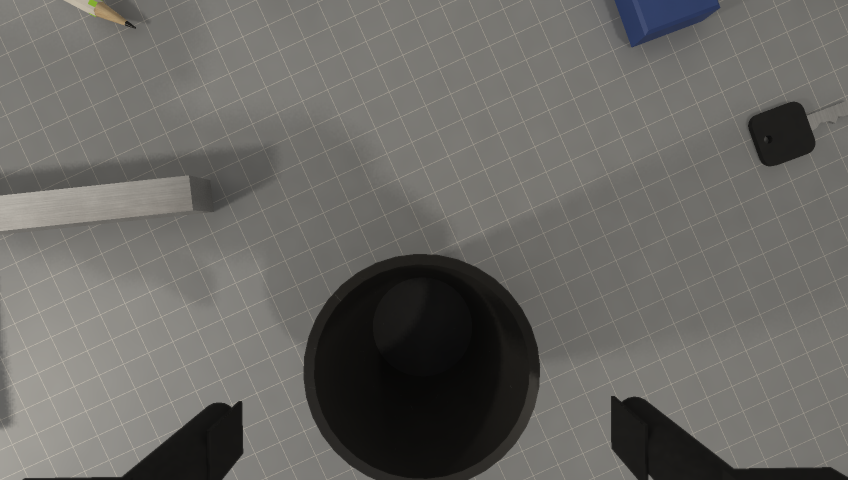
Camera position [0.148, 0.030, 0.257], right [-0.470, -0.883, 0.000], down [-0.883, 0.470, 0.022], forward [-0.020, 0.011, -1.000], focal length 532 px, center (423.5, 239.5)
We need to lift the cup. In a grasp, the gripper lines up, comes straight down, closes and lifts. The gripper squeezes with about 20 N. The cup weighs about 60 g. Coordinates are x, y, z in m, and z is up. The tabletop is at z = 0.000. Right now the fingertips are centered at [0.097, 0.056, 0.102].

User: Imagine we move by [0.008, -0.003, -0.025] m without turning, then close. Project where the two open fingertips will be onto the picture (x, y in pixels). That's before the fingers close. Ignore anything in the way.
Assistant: [264, 374] and [581, 370]

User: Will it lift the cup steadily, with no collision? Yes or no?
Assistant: Yes

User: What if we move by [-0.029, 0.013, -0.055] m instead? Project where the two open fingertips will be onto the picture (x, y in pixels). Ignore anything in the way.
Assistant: [295, 455] and [566, 451]

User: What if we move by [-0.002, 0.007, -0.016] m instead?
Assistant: [243, 425] and [576, 421]

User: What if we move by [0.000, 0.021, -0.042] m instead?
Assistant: [230, 412] and [520, 408]

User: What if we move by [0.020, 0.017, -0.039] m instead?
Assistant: [212, 362] and [507, 358]

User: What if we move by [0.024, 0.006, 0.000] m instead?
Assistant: [184, 365] and [553, 360]

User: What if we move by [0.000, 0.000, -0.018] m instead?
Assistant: [261, 406] and [591, 402]

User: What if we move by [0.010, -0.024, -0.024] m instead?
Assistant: [314, 341] and [633, 336]
